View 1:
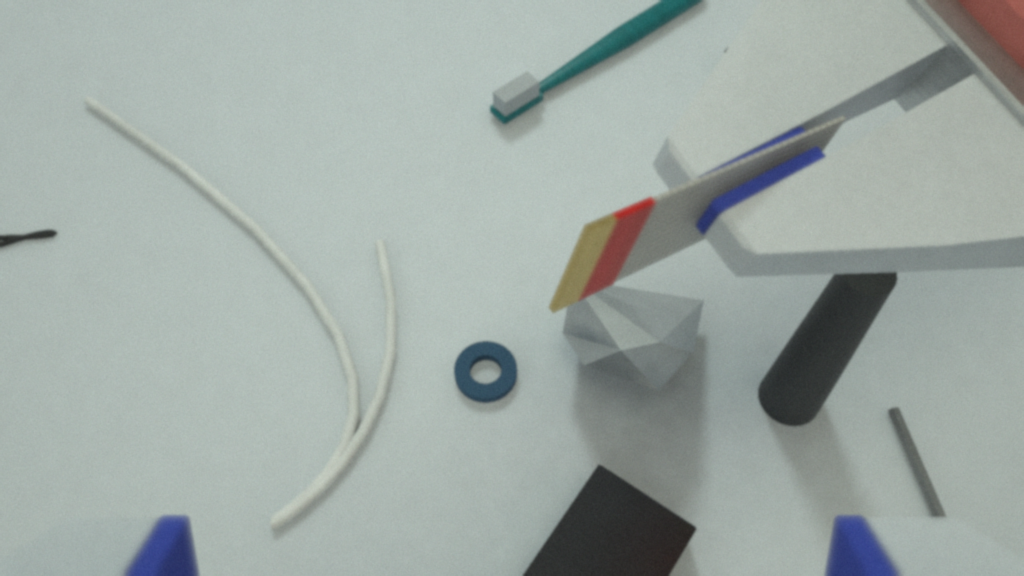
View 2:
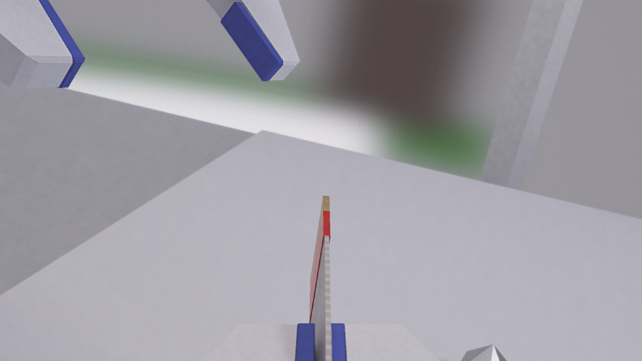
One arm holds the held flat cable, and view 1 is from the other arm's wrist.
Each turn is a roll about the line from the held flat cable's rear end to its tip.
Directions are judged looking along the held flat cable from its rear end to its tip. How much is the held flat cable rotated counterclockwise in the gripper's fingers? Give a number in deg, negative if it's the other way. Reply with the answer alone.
-7

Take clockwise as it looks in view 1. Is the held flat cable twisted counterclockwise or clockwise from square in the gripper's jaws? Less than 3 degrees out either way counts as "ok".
Counterclockwise

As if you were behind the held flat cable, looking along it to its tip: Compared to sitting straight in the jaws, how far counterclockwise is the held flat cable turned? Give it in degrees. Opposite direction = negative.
-7

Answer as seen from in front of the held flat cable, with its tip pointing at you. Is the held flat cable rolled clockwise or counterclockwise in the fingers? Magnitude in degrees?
Counterclockwise, 7 degrees
